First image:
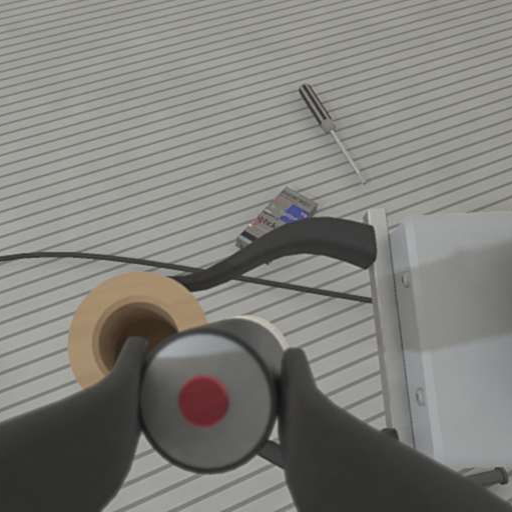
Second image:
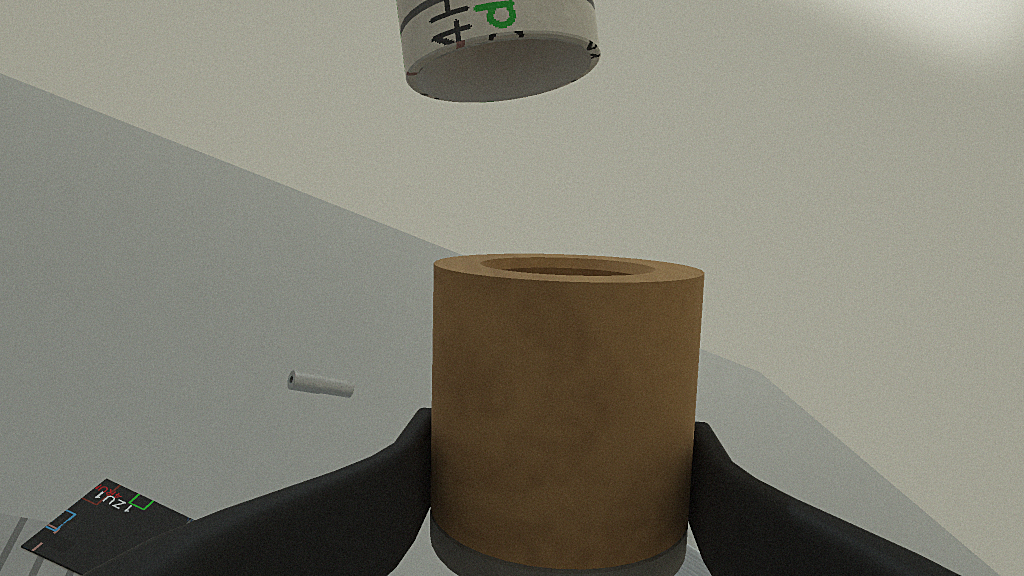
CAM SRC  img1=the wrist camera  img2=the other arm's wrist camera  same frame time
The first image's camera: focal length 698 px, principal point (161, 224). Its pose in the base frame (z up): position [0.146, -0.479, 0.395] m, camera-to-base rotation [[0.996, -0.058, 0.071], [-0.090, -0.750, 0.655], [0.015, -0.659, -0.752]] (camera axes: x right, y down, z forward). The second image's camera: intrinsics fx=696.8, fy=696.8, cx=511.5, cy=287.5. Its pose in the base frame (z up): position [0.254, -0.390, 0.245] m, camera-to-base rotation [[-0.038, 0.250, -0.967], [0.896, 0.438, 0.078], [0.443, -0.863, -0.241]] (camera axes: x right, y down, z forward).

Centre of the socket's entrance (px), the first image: (138, 341)
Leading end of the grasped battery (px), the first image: (246, 358)
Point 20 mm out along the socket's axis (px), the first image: (130, 333)
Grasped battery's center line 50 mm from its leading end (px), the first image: (221, 383)
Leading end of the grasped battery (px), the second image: (503, 74)
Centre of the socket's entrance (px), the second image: (567, 265)
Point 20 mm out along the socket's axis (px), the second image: (572, 130)
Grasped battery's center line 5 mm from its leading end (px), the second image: (498, 28)
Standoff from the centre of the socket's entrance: 23.2 mm
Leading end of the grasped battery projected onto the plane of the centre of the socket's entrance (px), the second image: (498, 288)
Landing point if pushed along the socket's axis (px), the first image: (242, 366)

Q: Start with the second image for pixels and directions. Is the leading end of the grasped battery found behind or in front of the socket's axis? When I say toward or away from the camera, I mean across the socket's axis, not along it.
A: In front

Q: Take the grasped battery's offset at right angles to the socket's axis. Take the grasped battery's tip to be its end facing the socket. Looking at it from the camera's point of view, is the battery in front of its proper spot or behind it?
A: front

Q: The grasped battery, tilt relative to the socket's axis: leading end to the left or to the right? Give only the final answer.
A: Right

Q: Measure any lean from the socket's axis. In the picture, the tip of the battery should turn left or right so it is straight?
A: left

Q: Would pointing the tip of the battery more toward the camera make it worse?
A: Yes

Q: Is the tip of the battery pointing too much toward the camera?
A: Yes

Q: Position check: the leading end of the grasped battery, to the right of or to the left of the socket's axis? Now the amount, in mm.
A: Left, 8.8 mm

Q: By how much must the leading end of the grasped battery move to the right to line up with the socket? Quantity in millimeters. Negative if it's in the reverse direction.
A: 8.8

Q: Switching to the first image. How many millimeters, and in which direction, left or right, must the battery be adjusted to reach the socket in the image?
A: 28.6 mm, left

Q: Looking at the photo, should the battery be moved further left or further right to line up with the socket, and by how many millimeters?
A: Further left, 28.6 mm
